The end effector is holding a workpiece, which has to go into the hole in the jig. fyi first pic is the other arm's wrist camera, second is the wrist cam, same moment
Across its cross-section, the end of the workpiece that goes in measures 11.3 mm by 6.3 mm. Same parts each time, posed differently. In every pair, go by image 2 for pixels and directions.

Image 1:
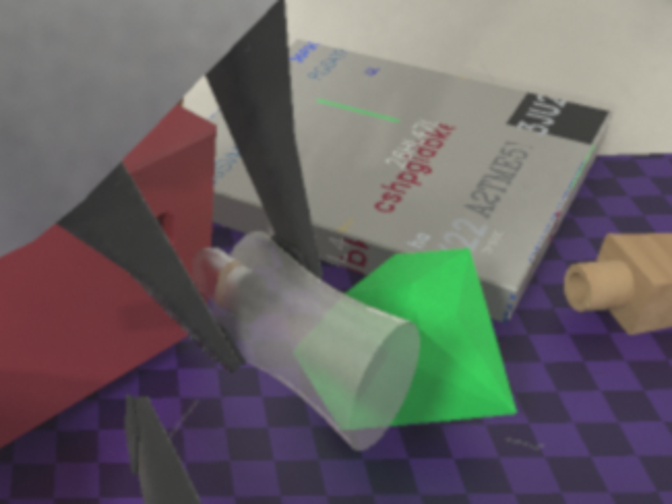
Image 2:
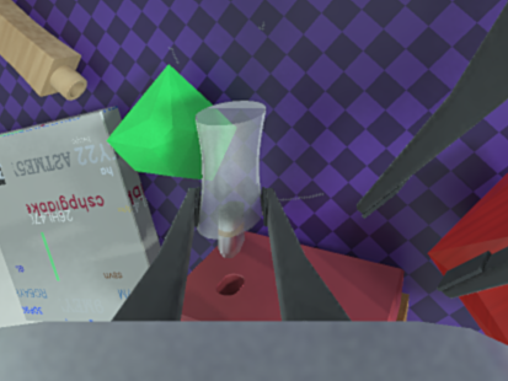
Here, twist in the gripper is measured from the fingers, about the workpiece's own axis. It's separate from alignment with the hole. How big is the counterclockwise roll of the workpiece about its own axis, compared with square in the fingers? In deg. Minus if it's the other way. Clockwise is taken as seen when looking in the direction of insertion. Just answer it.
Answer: -26
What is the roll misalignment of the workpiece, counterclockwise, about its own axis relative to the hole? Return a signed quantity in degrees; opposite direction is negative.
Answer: 0
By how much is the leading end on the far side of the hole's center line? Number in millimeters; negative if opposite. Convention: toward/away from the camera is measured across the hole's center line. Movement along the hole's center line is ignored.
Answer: 0.3
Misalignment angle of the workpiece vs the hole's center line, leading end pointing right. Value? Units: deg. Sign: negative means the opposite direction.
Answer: 0
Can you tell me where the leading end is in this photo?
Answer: (231,251)
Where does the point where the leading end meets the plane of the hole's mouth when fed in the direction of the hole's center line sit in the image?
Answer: (231,283)

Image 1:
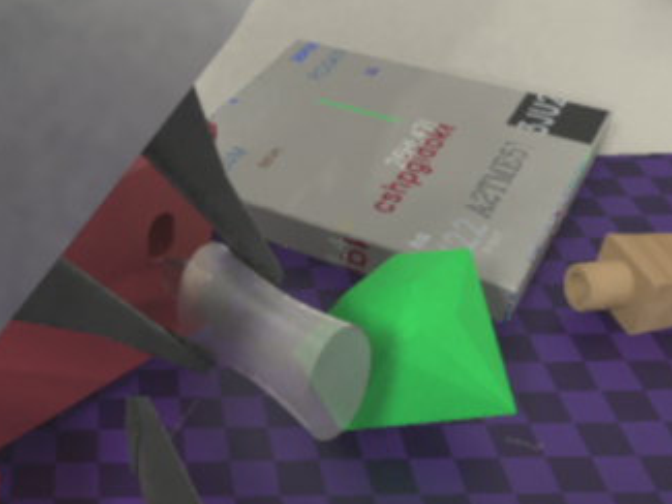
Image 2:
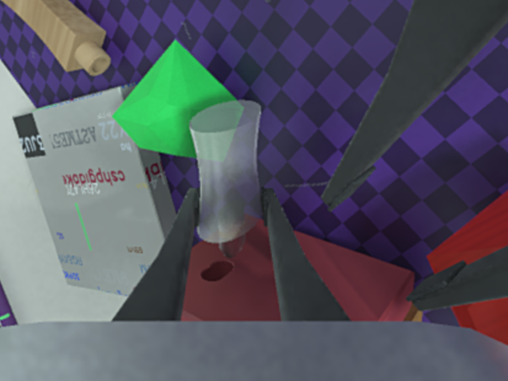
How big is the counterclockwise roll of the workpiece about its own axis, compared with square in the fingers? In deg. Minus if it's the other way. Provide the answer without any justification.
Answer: -26
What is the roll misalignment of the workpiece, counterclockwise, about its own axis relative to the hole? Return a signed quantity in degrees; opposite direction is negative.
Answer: 11
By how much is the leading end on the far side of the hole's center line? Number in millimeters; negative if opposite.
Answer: 6.1
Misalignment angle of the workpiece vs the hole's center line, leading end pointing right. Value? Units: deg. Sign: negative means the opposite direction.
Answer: 1
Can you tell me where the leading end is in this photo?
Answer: (233,250)
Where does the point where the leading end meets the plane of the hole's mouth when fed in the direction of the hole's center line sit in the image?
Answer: (233,258)

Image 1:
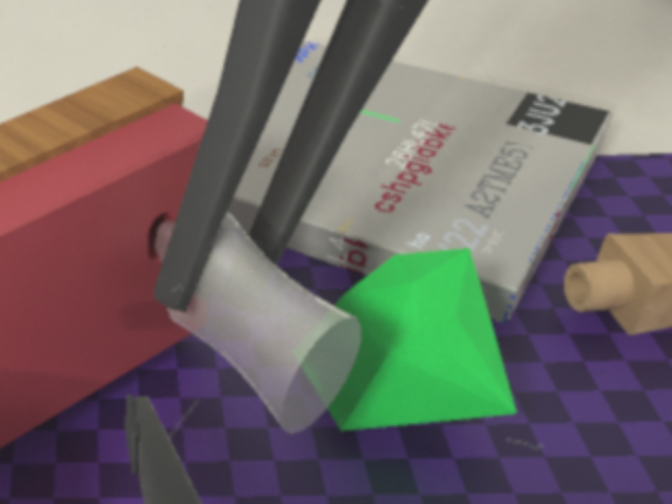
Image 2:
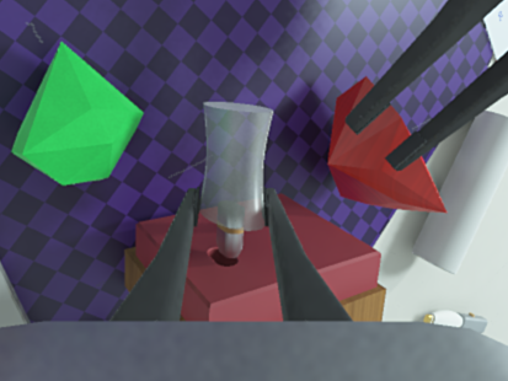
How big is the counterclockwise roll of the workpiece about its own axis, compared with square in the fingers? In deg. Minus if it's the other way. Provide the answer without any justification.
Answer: 28
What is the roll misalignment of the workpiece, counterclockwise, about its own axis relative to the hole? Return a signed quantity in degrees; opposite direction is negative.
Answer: -4
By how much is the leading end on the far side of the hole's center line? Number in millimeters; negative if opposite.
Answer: -1.3
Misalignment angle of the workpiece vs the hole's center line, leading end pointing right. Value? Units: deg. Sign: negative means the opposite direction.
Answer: 0
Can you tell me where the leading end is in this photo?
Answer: (228,253)
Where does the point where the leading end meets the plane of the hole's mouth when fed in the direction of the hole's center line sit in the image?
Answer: (228,258)

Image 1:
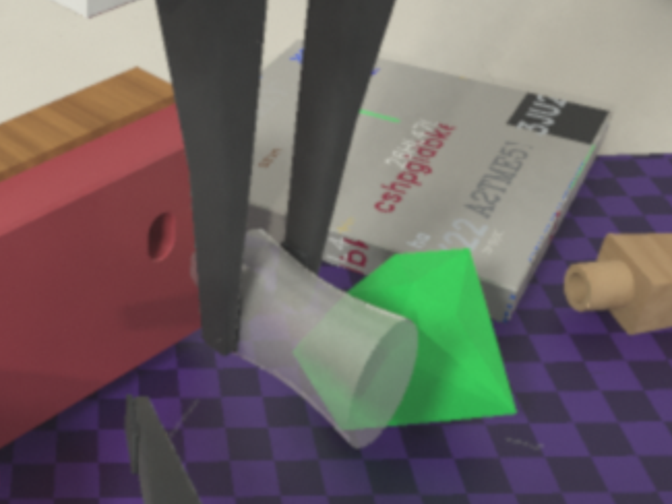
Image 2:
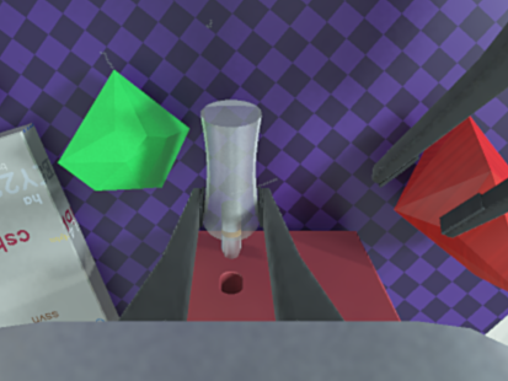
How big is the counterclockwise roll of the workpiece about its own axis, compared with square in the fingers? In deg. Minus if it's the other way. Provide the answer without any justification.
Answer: 0
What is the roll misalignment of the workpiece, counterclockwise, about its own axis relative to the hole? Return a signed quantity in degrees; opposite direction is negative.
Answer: 0
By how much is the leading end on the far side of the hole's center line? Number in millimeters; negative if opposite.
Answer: 0.0
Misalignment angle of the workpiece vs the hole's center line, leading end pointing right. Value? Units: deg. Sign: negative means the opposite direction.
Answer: 0
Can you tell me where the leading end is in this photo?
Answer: (231,251)
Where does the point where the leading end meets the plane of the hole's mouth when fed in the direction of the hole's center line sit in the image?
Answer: (231,282)

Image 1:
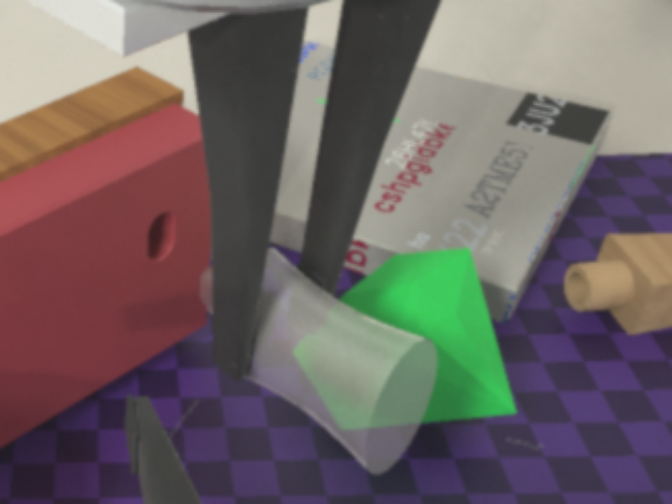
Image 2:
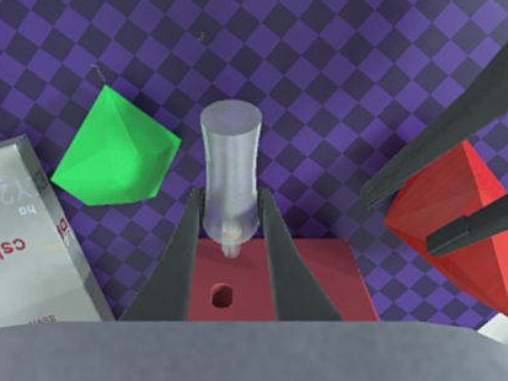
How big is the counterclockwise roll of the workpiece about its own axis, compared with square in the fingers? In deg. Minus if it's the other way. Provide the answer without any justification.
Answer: -1
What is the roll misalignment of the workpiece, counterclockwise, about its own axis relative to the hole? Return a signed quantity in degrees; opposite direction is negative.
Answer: -1
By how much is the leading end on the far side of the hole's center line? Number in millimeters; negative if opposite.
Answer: 0.2
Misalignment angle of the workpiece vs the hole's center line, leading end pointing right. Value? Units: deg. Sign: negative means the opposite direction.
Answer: 0
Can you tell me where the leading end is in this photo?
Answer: (231,250)
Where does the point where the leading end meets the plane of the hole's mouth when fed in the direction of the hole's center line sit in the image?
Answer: (231,294)
